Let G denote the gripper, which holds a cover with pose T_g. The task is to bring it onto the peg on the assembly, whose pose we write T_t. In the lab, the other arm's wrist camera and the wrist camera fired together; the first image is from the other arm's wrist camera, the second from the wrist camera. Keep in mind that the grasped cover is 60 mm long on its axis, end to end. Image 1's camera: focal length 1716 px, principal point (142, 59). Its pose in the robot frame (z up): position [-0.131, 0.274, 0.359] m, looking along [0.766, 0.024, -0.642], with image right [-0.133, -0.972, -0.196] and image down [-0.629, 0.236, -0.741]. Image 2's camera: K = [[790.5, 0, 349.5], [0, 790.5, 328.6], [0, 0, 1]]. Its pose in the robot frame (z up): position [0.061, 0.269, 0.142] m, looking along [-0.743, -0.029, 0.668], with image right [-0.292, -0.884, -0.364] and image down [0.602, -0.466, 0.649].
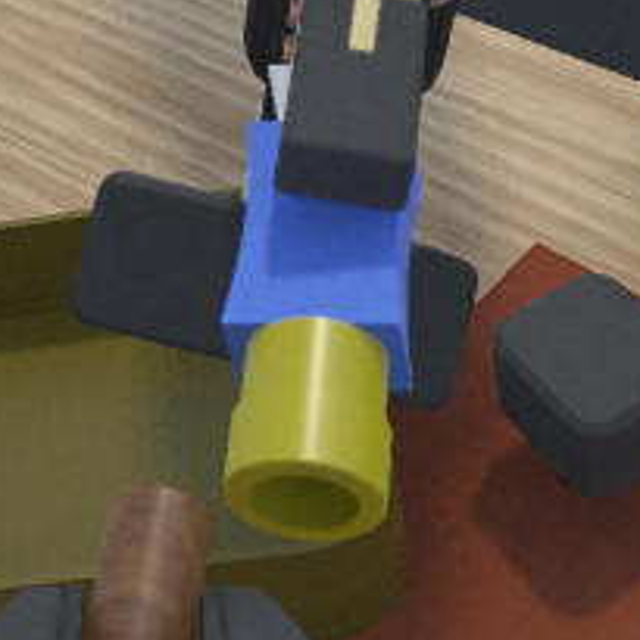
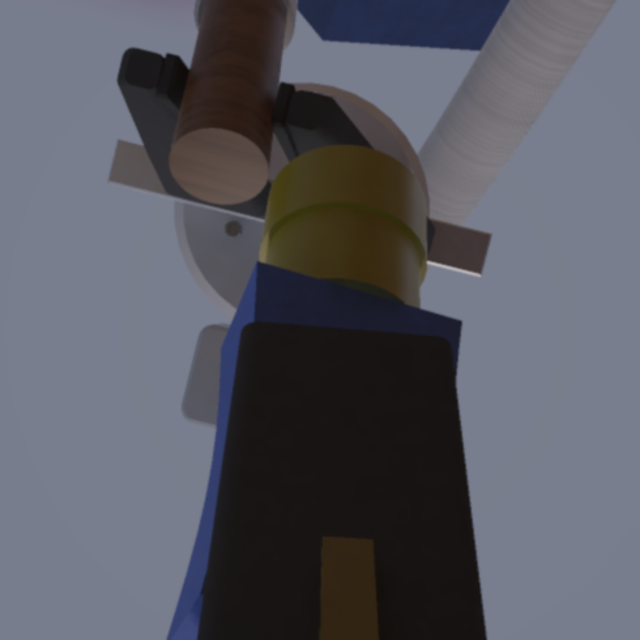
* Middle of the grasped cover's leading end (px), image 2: (347, 207)
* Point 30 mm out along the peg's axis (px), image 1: (205, 287)
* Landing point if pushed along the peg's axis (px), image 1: (300, 532)
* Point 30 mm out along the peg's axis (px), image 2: (182, 380)
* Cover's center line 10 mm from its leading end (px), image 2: (342, 268)
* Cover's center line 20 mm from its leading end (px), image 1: (317, 352)
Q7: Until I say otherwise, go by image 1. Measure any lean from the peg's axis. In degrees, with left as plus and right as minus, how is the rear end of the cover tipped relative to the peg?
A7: +2°
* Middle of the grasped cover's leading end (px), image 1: (304, 503)
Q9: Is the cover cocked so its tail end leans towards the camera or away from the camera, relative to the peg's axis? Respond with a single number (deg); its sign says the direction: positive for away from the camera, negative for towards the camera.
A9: 2
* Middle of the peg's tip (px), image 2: (219, 168)
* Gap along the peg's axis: 0.0036 m
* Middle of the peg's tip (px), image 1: (163, 510)
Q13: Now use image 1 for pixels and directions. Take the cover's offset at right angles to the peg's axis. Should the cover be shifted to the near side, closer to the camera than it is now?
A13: No
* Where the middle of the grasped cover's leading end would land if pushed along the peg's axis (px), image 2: (347, 186)
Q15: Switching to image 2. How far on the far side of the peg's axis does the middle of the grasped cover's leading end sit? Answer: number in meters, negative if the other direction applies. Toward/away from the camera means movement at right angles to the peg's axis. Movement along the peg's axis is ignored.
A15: 0.0005
